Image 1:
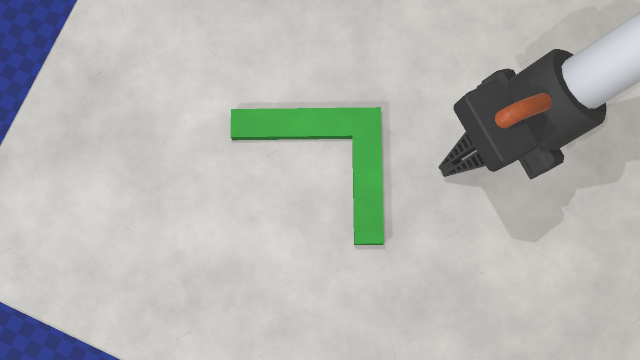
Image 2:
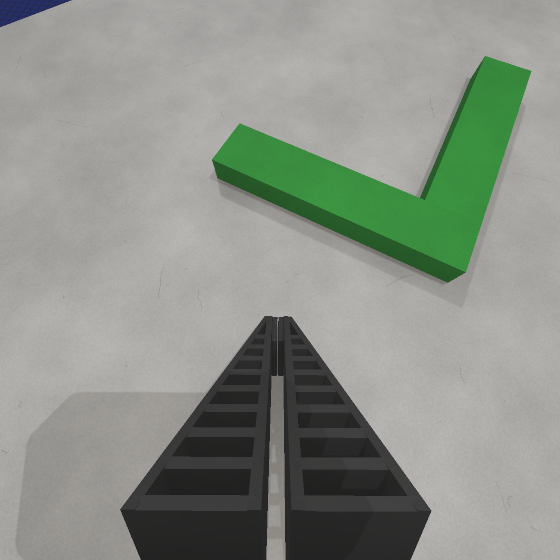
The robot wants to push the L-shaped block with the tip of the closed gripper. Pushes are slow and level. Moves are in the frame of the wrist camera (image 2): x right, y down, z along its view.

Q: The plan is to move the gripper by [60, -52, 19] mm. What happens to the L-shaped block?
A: It slides, and turns counterclockwise by about 10° (seen from above).
